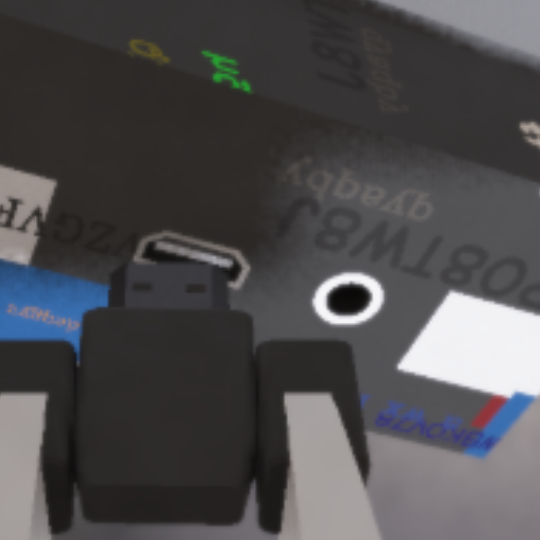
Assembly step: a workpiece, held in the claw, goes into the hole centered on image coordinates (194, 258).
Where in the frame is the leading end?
x=169, y=275
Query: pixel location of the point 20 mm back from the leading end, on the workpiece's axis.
x=165, y=407
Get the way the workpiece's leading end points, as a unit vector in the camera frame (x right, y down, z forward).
[0.01, -0.77, 0.64]
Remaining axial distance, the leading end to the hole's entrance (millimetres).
20.1 mm
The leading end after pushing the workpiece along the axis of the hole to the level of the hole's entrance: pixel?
x=168, y=174
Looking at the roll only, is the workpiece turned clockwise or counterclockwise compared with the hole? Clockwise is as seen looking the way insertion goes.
Counterclockwise
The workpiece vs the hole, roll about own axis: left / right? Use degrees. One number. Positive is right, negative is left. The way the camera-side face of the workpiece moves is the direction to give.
-19
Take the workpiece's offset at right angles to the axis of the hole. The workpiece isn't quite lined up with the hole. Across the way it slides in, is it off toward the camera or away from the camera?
toward
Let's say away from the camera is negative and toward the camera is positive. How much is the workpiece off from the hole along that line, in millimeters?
+14.3 mm
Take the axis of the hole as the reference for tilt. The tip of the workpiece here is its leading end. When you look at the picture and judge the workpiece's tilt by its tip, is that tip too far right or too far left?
The tip is too far right.
